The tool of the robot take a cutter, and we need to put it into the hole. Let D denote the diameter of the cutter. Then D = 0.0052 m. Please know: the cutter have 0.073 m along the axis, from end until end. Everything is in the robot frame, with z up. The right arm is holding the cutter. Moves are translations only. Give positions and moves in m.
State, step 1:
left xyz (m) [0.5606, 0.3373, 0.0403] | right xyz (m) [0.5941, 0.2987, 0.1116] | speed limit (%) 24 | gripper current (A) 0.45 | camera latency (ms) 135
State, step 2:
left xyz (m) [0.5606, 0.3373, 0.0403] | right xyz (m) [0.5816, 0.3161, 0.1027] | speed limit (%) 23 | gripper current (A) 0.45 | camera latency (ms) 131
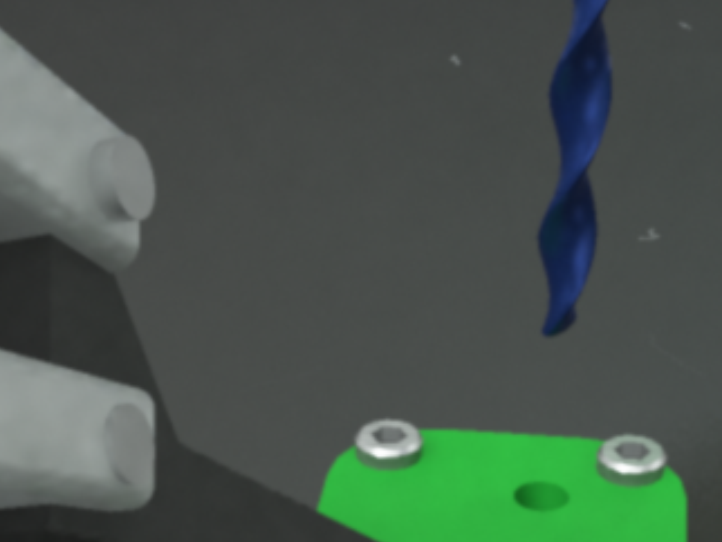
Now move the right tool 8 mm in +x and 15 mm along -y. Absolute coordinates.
[0.5896, 0.3011, 0.1027]
